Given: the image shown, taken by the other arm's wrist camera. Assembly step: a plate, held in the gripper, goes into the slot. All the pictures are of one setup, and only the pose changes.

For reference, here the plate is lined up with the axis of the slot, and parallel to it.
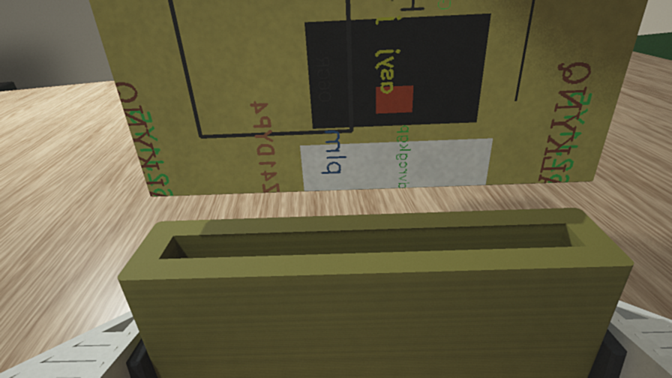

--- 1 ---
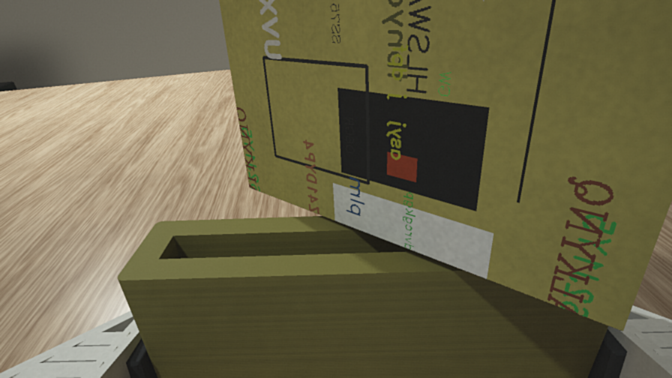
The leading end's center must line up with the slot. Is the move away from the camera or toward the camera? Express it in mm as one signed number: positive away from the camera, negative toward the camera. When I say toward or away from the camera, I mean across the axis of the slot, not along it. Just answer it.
-0.5

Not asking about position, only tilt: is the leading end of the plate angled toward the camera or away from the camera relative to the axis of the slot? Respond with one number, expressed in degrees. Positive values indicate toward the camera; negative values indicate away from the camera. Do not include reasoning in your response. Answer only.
3

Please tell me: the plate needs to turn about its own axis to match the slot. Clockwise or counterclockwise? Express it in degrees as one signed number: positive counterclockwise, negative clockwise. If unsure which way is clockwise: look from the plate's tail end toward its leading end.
39
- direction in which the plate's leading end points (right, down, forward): [0.05, 0.89, 0.45]

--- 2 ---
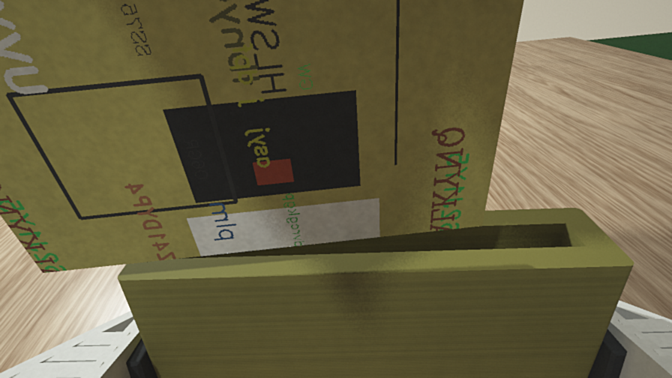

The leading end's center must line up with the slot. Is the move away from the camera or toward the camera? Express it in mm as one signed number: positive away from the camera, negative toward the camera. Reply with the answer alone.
2.7

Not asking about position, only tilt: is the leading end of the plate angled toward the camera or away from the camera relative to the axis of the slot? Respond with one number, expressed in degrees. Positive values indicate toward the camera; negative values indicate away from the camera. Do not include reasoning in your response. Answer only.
-7

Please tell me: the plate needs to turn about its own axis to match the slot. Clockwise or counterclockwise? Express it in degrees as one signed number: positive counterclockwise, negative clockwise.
-4
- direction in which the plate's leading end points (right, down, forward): [0.07, 0.81, 0.58]

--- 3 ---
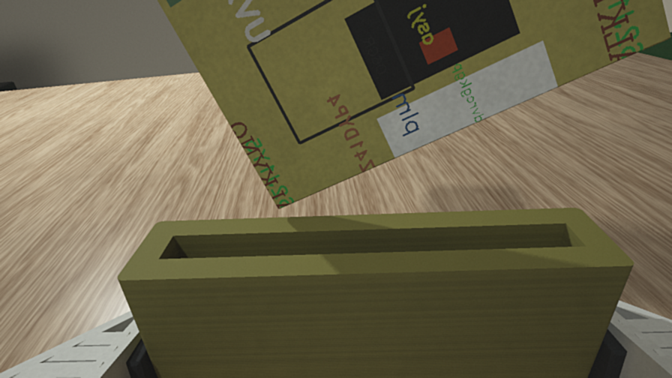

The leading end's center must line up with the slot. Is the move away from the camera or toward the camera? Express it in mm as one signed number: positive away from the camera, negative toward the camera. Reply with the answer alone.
-11.3

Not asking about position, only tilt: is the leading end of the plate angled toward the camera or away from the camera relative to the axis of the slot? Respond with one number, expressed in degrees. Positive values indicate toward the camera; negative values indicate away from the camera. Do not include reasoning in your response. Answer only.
7

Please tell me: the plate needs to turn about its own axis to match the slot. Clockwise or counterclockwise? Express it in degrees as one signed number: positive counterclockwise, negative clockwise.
4
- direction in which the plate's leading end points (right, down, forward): [0.45, 0.85, 0.27]

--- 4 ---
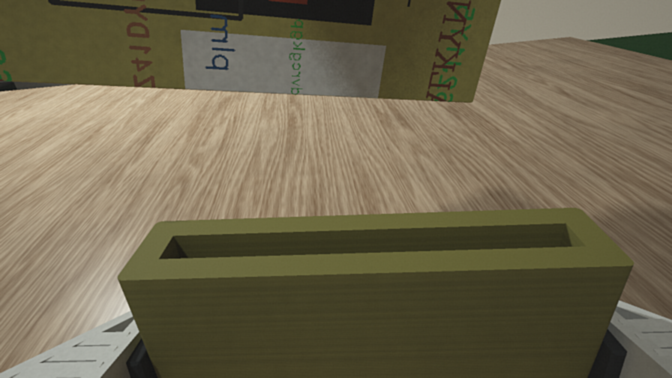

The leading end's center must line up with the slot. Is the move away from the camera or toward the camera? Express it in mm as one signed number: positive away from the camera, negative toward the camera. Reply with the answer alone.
-3.6

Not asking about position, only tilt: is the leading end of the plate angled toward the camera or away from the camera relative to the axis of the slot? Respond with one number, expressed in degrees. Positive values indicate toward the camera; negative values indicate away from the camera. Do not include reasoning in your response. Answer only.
-1

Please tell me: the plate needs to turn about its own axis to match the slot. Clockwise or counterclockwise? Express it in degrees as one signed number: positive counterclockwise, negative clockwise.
-12
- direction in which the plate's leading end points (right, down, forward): [-0.11, 0.87, 0.49]

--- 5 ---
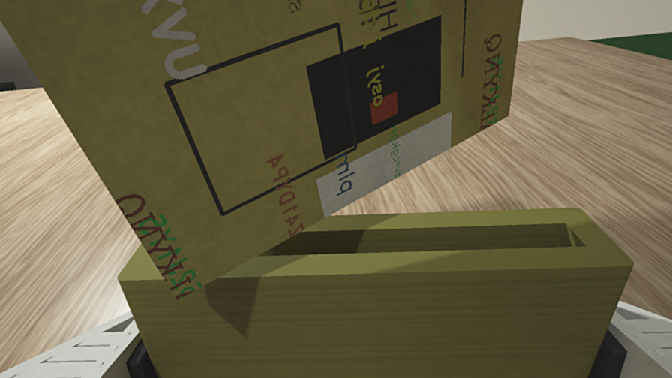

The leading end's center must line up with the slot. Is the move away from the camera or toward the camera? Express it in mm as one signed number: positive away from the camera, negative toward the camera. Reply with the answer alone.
-4.0

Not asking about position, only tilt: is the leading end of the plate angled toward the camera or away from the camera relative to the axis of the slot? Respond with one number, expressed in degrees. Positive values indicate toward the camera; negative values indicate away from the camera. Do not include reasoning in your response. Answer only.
-9

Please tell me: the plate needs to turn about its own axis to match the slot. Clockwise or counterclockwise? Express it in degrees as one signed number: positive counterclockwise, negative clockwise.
-33
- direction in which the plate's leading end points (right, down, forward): [0.15, 0.78, 0.60]

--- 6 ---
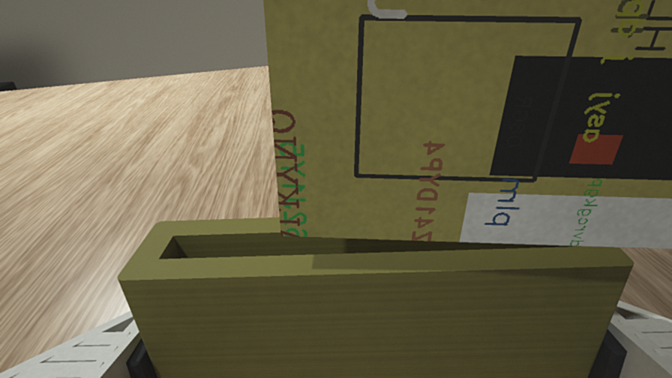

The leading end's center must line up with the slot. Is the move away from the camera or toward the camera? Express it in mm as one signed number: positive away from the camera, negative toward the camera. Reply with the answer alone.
4.1

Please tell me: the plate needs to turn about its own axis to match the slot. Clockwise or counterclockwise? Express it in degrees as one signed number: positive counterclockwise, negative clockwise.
2
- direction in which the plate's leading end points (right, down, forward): [-0.01, 0.87, 0.49]

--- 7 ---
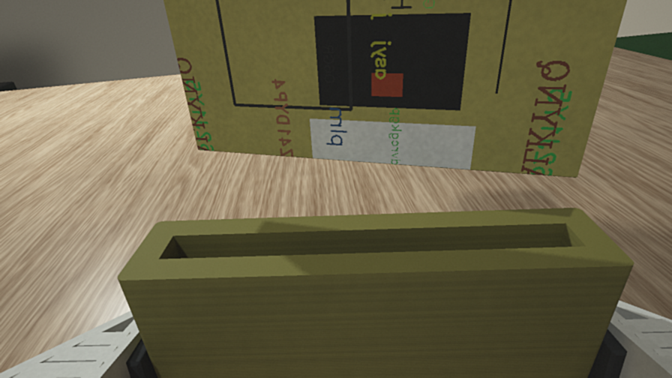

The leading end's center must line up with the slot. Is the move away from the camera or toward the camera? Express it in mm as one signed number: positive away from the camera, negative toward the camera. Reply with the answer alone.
-10.2

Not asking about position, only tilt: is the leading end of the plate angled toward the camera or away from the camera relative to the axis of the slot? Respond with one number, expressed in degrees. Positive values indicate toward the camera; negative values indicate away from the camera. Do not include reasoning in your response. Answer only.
0

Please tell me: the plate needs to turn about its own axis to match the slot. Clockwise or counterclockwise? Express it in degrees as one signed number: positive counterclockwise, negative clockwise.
15
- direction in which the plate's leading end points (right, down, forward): [0.04, 0.87, 0.49]
